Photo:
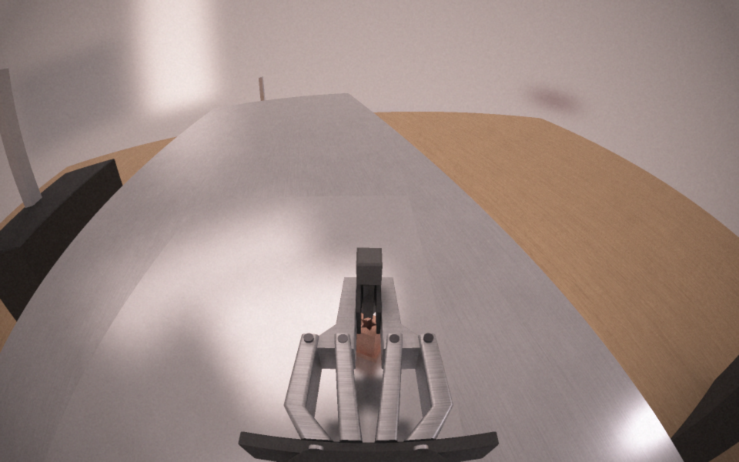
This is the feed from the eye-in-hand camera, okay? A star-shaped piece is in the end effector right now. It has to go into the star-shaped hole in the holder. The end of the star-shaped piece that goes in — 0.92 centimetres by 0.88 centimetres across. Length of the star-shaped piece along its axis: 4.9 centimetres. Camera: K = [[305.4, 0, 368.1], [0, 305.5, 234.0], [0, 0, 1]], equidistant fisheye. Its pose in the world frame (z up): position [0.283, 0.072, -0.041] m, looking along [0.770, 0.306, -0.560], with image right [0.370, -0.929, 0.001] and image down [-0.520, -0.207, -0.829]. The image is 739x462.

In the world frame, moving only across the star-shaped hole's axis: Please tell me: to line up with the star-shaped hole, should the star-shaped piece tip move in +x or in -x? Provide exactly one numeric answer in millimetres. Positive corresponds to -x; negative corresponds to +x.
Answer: -0.1
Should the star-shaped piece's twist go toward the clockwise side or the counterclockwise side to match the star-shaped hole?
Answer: clockwise
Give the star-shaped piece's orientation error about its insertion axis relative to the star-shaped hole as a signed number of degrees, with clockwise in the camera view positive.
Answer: -23°
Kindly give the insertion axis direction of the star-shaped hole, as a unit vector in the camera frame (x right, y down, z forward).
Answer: [0.00, 0.83, 0.56]
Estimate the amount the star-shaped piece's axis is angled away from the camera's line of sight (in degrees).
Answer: 35°
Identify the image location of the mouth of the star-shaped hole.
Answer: [368, 323]
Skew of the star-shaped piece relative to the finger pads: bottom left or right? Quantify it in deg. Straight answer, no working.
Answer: Left, 1°
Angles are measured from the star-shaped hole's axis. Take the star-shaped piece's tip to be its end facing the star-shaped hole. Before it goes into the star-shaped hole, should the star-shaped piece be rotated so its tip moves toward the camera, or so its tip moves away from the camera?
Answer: It should be rotated so its tip moves toward the camera.
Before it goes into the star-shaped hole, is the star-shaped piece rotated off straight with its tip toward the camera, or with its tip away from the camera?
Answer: It's rotated with its tip away from the camera.
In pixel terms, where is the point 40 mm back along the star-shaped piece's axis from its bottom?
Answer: [369, 268]
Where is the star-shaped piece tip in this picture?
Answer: [368, 314]
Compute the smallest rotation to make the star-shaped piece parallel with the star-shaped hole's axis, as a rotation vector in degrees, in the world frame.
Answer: [-3, 6, 0]
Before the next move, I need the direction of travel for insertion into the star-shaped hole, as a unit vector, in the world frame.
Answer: [0.00, 0.00, -1.00]
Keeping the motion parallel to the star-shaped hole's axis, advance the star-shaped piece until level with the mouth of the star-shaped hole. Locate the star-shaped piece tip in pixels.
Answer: [368, 323]
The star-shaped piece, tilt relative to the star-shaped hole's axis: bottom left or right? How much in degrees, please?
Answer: Left, 1°
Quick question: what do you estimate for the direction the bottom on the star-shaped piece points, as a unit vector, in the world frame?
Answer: [0.10, 0.05, -0.99]
